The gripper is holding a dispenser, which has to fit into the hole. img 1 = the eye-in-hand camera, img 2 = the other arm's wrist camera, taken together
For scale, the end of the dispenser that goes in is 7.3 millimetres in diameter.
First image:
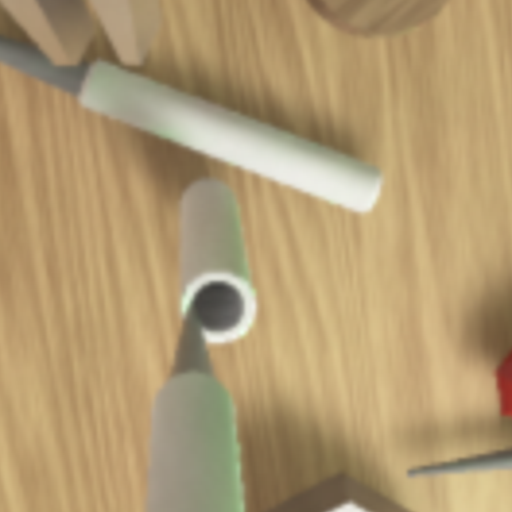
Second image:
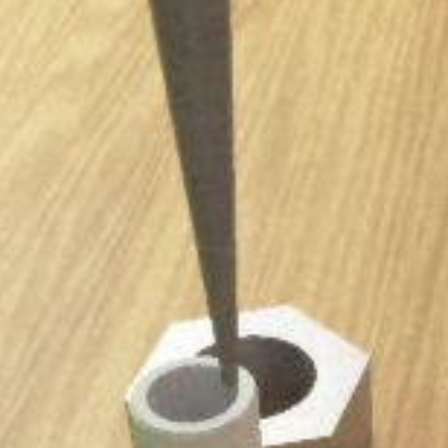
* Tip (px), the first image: (191, 308)
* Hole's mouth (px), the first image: (217, 307)
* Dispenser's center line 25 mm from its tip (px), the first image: (191, 357)
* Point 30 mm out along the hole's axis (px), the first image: (222, 366)
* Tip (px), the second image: (230, 381)
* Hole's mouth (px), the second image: (192, 393)
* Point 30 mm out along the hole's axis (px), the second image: (152, 81)
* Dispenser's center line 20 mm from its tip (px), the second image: (208, 177)
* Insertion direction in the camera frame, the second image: [0.09, 0.74, 0.66]
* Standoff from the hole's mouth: 2.5 mm
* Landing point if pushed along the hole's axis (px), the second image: (233, 403)
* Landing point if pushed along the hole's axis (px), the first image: (190, 304)
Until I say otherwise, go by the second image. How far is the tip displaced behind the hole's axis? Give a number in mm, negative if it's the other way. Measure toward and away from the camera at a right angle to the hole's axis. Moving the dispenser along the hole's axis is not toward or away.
-2.1
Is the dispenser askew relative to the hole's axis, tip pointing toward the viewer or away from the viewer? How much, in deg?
0 degrees
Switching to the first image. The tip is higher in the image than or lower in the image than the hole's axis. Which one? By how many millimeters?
Higher, 0.4 mm
